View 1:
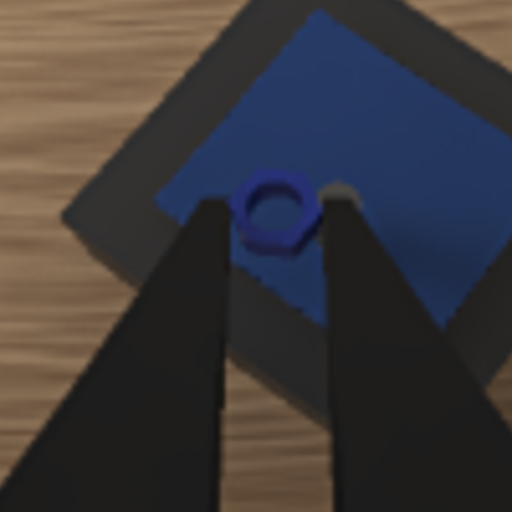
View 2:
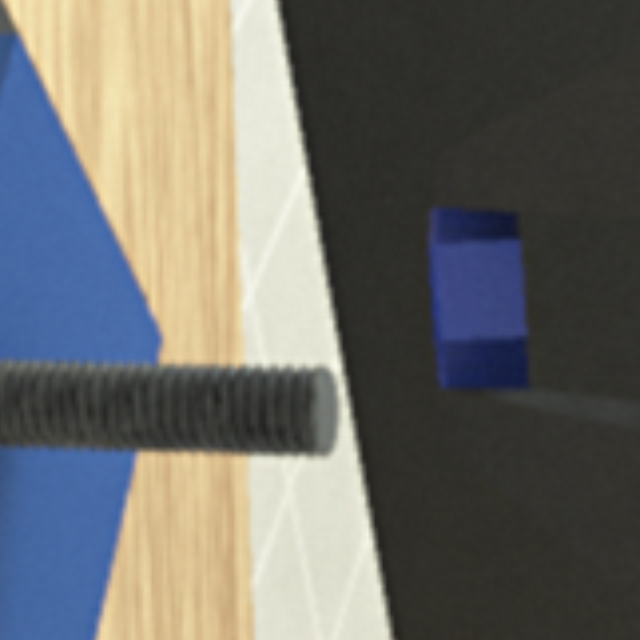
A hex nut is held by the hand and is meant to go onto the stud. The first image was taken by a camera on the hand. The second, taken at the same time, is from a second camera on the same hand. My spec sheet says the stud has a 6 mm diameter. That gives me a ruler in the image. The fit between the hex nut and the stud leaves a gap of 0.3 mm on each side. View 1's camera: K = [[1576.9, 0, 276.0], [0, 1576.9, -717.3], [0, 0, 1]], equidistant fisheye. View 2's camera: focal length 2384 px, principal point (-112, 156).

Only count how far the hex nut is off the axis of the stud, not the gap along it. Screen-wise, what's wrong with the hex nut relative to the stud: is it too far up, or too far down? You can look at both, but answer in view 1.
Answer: It's too far down on the screen.
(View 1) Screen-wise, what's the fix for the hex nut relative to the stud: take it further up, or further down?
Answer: Take it further up on the screen.
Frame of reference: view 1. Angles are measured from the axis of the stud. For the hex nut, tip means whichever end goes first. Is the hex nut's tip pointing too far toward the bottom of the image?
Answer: Yes
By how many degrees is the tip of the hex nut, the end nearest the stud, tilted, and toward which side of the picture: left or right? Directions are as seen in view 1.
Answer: 3° to the right
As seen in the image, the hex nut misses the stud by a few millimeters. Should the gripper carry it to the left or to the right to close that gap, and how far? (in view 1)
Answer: To the right, 7.2 mm
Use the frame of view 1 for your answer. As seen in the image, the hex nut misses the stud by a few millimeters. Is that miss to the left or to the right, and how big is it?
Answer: To the left, 7.2 mm
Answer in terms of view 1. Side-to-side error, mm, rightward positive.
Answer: -7.2 mm
